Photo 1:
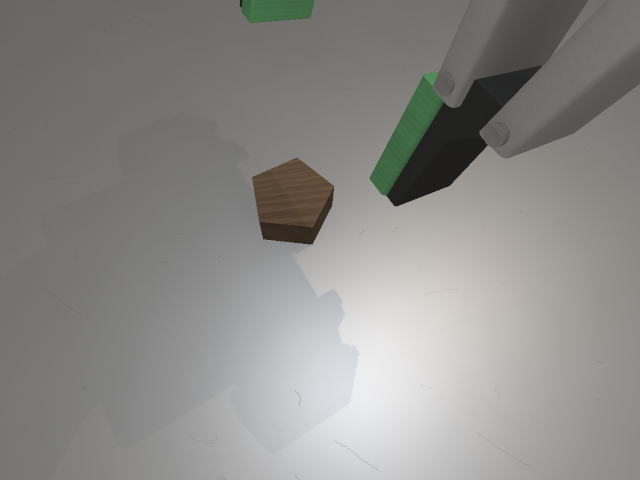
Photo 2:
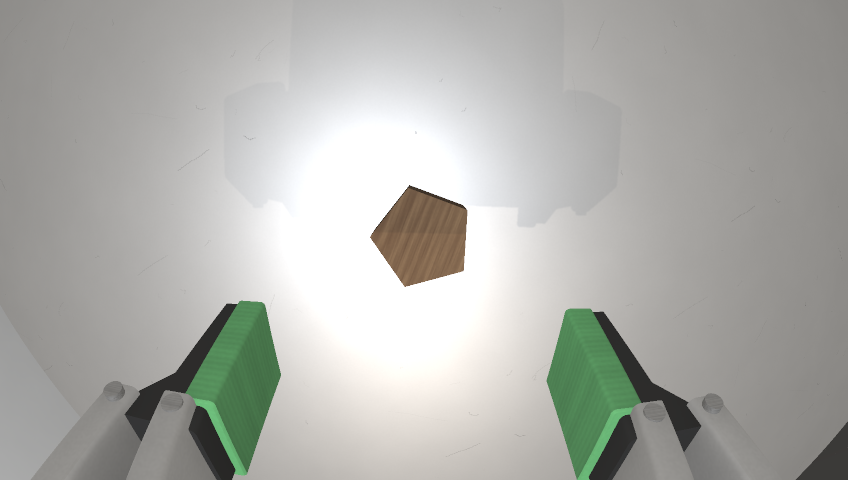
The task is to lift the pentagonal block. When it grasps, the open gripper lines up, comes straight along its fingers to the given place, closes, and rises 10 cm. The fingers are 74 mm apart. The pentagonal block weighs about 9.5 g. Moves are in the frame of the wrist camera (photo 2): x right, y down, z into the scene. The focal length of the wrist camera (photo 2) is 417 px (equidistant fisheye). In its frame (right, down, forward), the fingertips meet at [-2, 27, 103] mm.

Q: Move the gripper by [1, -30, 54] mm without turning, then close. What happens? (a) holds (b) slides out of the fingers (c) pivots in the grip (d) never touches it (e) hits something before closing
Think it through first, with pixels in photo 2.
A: Open fingertips: [324, 232] and [516, 236]
Their height above the table: 13 mm
Way in: clear.
The fingers overlap it by 8 mm from their tips.
Width at the pads: 34 mm
Once gripped, the pads press on it head-on.
Weight: about 9.5 g
Center of mass: [422, 235]
The pads can hold that.
Answer: a

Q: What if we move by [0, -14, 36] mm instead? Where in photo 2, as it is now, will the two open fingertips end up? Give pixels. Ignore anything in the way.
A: [308, 278] and [524, 282]

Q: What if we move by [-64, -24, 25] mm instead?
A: [140, 247] and [329, 254]

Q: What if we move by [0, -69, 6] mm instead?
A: [285, 91] and [545, 97]

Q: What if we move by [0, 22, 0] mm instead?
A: [279, 418] and [549, 423]
